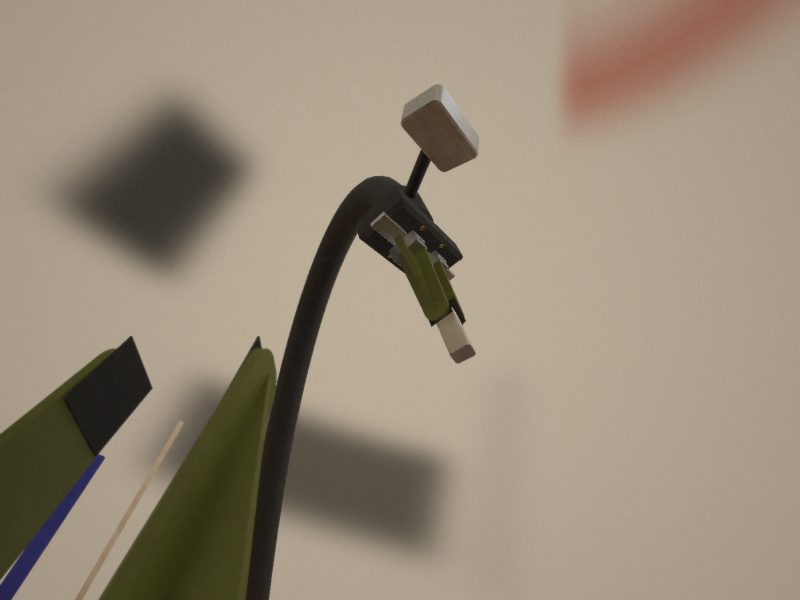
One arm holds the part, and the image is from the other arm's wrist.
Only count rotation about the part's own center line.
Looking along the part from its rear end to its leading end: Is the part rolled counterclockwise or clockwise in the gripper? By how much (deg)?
13 degrees counterclockwise
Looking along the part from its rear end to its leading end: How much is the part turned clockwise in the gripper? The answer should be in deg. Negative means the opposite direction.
-13
